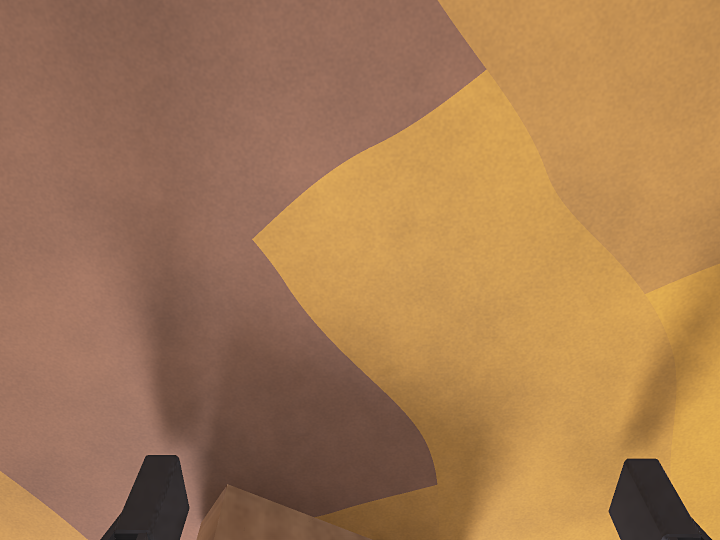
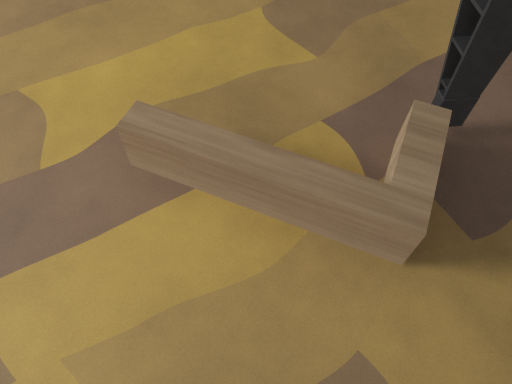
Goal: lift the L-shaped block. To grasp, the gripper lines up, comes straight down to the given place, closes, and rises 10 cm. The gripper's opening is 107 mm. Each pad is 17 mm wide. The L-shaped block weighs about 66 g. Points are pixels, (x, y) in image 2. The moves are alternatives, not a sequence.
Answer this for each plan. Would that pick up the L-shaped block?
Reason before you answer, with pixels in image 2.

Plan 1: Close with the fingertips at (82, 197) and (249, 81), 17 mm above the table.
Way in: clear.
The fingers overlap it by 12 mm from their tips.
Width at the pads: 24 mm
Once gripped, the pads press on it head-on.
Weight: about 66 g
Center of mass: (307, 175), 72 mm horizontally from the middle of where it's gripped
The pads can hold that.
Answer: Yes

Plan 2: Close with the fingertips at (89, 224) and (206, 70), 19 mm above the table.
Way in: clear.
The fingers overlap it by 11 mm from their tips.
Width at the pads: 17 mm
Once gripped, the pads press on it head-on.
Weight: about 66 g
Center of mass: (307, 175), 76 mm horizontally from the middle of where it's gripped
The pads can hold that.
Answer: Yes

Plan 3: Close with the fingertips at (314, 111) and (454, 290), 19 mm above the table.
Way in: clear.
The fingers overlap it by 11 mm from their tips.
Width at the pads: 35 mm
Once gripped, the pads press on it about 20° from head-on.
Weight: about 66 g
Center of mass: (307, 175), 42 mm horizontally from the middle of where it's gripped
The pads can hold that.
Answer: Yes

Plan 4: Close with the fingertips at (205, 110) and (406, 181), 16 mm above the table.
Way in: a finger hits the L-shaped block at (414, 180).
Answer: No

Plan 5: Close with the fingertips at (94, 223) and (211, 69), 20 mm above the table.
Way in: clear.
The fingers overlap it by 10 mm from their tips.
Width at the pads: 18 mm
Once gripped, the pads press on it head-on.
Weight: about 66 g
Center of mass: (307, 175), 73 mm horizontally from the middle of where it's gripped
The pads can hold that.
Answer: Yes

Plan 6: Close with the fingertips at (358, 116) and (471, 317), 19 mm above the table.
Way in: clear.
The fingers overlap it by 10 mm from their tips.
Width at the pads: 47 mm
Once gripped, the pads press on it about 20° from head-on.
Weight: about 66 g
Center of mass: (307, 175), 45 mm horizontally from the middle of where it's gripped
The pads can hold that.
Answer: Yes
